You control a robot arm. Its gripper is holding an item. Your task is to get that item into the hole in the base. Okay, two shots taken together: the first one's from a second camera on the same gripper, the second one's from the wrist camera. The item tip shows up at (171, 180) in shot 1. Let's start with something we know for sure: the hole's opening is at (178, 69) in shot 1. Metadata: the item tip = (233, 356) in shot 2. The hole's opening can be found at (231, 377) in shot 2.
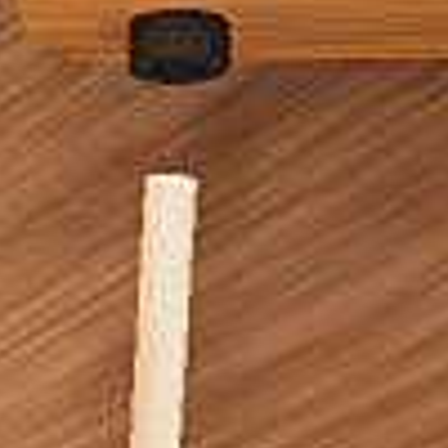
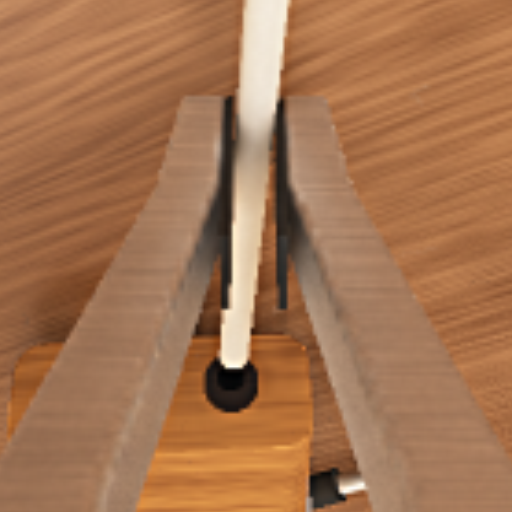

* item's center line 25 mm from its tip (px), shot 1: (157, 400)
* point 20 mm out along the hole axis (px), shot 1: (176, 252)
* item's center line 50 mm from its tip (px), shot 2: (246, 221)
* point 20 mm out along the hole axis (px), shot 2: (229, 331)
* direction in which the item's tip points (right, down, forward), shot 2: [-0.06, 0.65, 0.75]
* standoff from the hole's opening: 0.0124 m
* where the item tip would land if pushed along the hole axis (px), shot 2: (234, 384)
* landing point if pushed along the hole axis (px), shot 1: (171, 65)
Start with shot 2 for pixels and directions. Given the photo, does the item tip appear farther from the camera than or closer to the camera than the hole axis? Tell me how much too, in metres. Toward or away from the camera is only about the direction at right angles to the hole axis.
closer, 0.0016 m
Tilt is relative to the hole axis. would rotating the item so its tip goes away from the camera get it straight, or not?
no
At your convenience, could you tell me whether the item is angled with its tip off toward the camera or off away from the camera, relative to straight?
Away
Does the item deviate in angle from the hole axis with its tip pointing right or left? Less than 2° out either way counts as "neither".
left
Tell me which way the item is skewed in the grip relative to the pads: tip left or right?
left
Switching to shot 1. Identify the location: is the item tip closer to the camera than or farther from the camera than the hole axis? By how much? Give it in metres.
closer, 0.0016 m
